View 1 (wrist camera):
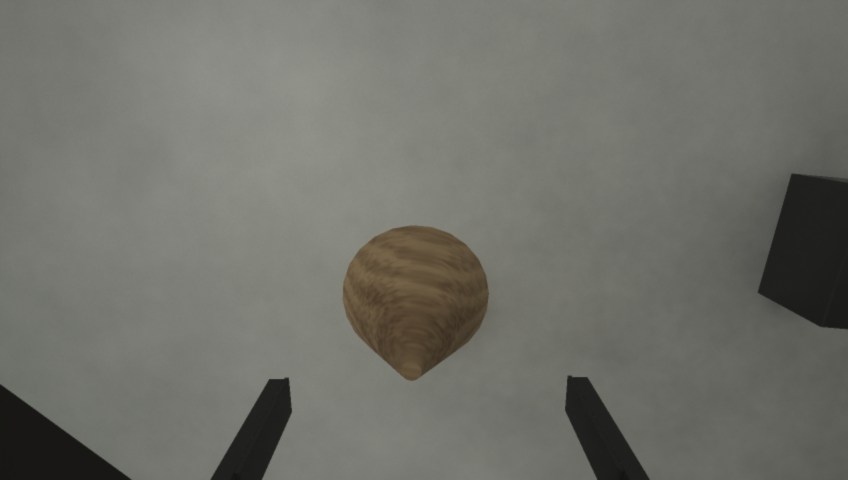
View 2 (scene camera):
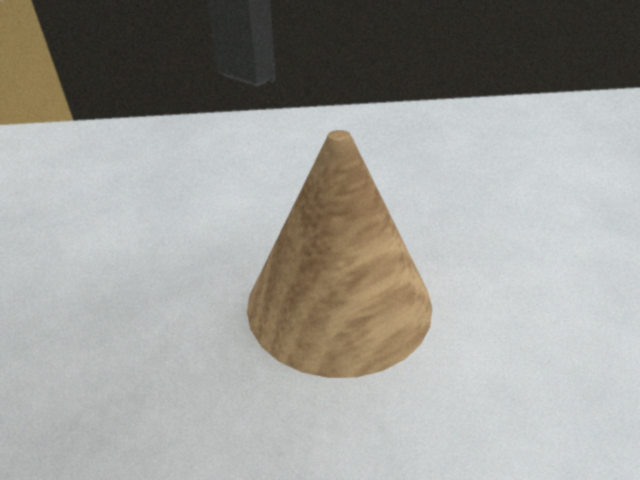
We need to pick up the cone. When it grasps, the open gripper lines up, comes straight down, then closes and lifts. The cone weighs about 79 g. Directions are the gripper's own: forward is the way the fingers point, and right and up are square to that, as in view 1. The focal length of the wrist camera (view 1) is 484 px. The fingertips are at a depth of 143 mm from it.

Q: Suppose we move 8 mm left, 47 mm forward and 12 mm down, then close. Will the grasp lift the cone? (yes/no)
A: yes
